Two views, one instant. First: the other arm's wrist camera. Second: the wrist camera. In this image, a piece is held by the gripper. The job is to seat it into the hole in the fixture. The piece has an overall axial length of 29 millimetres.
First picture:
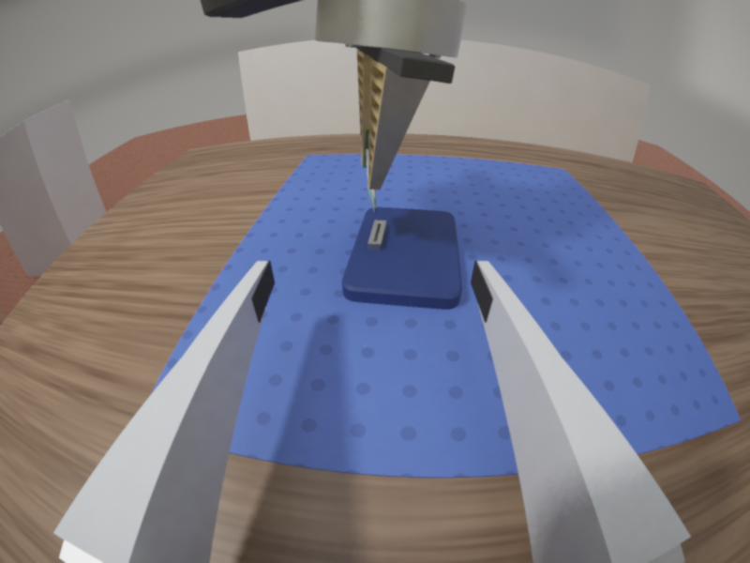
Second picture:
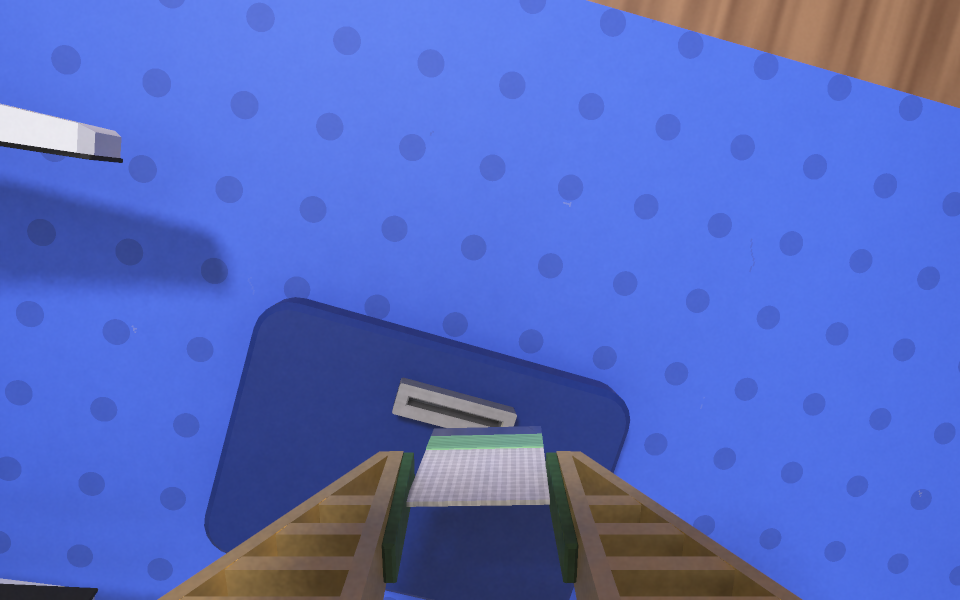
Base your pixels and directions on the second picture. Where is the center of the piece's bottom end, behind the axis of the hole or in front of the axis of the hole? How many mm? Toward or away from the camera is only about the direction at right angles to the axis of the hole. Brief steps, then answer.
The second picture: leading end at (487, 430), hole at (455, 413)
The first picture: leading end at (372, 203), hole at (377, 231)
Let g be the gap along the axis, d the offset away from the second picture's camera, and s the offset to the right in the second picture
s ≈ 5.6 mm
In the second picture it looks 3.5 mm out along the axis: 0.33 g + 0.94 d - 0.06 s = 3.5
In the first picture it looks 15.0 mm out along the axis: 0.85 g + 0.16 d + 0.5 s = 15.0
Solving: g = 14.5 mm, d = -1.0 mm
Final answer: 1.0 mm in front
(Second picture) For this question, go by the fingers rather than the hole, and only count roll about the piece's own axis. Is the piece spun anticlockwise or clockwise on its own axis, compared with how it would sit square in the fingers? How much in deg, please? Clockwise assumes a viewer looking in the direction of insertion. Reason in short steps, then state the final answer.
Across its leading end, its midline runs from (434, 431) to (541, 429)
Square in the fingers, that would run from (434, 429) to (541, 431)
So it's rolled about 3° anticlockwise
Final answer: 3° anticlockwise
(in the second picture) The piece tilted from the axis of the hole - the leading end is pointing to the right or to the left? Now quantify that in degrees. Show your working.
Leading end at (487, 430)
20 mm back along its center line: (480, 476)
If it were straight, that would be at (499, 480)
The difference has a component of 17.4 px to the left
At about 6.78 px/mm, that's 17.4 / 6.78 = 2.6 mm
Its rear end leans asin(2.6 / 20) = 7° that way, so its leading end points to the right
Final answer: 7° right
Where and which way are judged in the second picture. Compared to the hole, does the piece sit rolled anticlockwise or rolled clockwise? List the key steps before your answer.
Across its leading end, its midline runs from (434, 431) to (541, 429)
Matched to the hole, that would run from (436, 414) to (538, 446)
So it's rolled about 20° anticlockwise
Final answer: Anticlockwise
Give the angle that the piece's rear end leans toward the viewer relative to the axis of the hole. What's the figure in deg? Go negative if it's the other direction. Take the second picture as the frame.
3
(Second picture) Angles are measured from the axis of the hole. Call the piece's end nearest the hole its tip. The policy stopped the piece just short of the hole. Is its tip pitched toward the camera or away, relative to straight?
Its tip is pitched away from the camera.
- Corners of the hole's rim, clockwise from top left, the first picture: (378, 222), (381, 222), (376, 241), (373, 241)
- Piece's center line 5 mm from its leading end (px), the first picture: (371, 196)
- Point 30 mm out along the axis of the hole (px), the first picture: (376, 181)
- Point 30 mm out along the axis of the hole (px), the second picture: (461, 479)
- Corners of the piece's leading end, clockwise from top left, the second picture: (433, 428), (541, 425), (541, 432), (434, 434)
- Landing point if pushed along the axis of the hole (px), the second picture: (481, 404)
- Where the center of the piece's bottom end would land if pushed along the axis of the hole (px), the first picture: (372, 226)
